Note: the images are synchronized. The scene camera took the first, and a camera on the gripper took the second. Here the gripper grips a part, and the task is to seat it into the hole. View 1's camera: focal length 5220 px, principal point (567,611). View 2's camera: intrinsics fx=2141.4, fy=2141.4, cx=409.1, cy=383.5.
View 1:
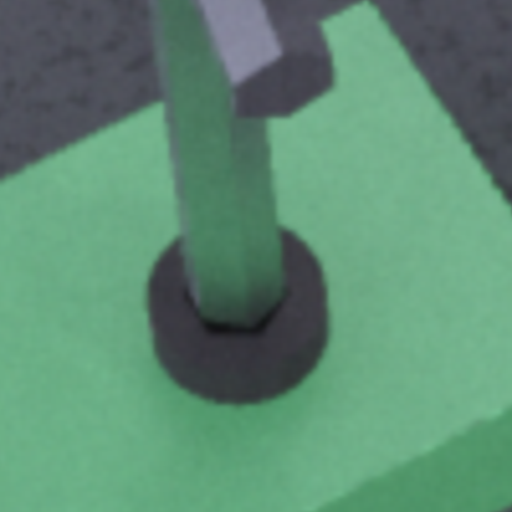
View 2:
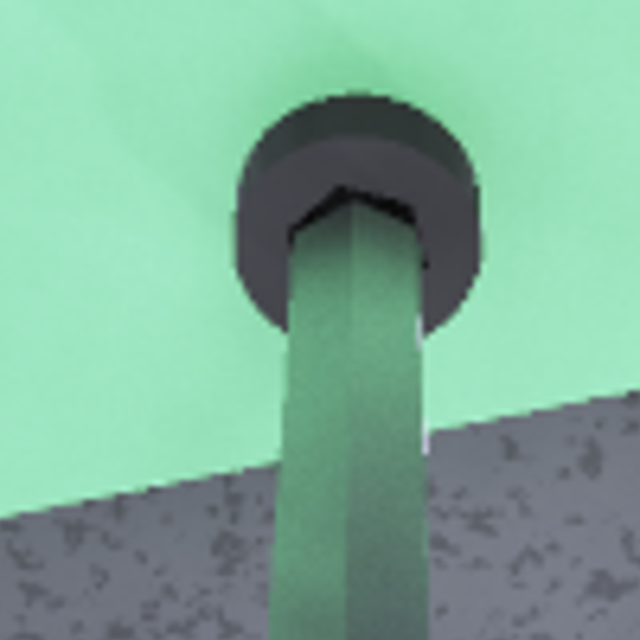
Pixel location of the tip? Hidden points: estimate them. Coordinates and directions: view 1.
(236,288)
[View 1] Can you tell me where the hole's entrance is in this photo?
(236,293)
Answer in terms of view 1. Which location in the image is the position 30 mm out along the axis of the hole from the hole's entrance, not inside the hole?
(216,127)
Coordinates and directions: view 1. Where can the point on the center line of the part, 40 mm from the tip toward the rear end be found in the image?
(209,60)
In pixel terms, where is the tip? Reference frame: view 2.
(357,257)
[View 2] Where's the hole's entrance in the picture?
(357,248)
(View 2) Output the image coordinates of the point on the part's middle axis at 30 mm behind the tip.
(353,528)
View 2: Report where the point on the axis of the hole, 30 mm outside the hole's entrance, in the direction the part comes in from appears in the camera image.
(353,515)
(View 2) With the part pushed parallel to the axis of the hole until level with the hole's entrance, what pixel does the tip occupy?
(357,249)
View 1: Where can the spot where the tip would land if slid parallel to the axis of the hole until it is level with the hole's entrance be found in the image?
(236,294)
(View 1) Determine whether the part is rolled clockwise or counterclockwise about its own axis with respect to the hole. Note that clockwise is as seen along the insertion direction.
clockwise
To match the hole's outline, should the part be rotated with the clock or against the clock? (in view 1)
against
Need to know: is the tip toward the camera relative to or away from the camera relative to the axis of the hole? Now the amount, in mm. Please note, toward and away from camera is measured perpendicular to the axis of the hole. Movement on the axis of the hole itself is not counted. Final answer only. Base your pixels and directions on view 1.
0.0 mm
